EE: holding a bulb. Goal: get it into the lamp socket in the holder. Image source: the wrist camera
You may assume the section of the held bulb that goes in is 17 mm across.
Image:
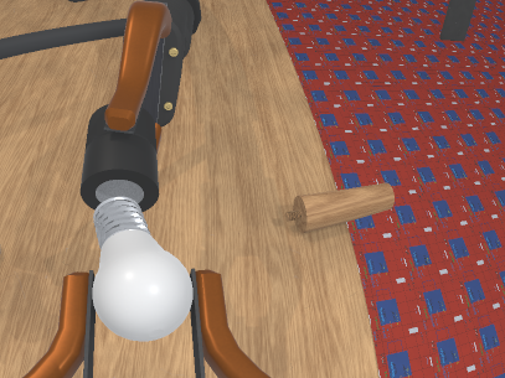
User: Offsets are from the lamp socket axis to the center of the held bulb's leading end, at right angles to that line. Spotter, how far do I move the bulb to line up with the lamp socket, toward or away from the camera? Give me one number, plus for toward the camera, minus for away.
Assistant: -2.6 mm
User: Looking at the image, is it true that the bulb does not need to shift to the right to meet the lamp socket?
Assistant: No
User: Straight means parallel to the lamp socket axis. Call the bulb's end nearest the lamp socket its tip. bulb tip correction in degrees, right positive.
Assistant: 13
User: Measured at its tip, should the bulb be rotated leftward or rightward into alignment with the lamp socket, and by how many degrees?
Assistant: Rightward, 13°
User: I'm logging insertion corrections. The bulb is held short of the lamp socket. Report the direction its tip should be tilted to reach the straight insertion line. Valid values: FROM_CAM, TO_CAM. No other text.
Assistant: TO_CAM
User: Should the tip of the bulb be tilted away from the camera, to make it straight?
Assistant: No
